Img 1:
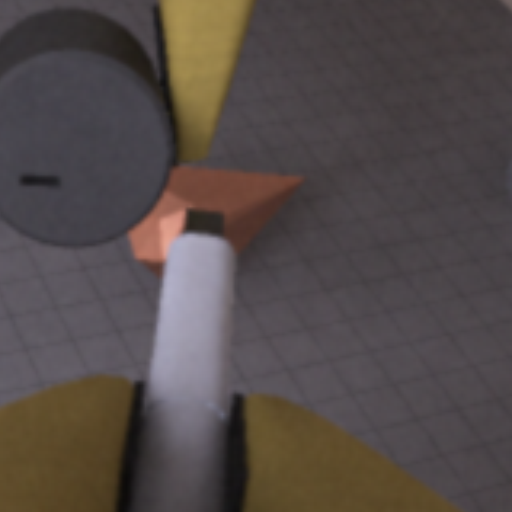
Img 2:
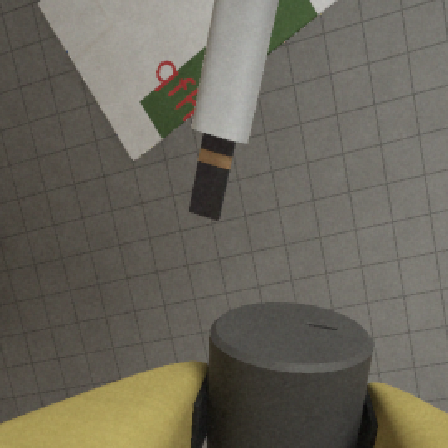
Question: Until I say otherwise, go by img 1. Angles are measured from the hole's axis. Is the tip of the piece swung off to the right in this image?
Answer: Yes.
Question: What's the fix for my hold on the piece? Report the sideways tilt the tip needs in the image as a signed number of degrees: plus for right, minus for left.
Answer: -10°
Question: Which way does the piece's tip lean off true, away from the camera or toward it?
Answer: Toward
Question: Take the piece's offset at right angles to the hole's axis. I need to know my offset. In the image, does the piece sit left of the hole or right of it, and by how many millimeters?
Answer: Right of it, 23.6 mm
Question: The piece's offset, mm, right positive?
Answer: 23.6 mm
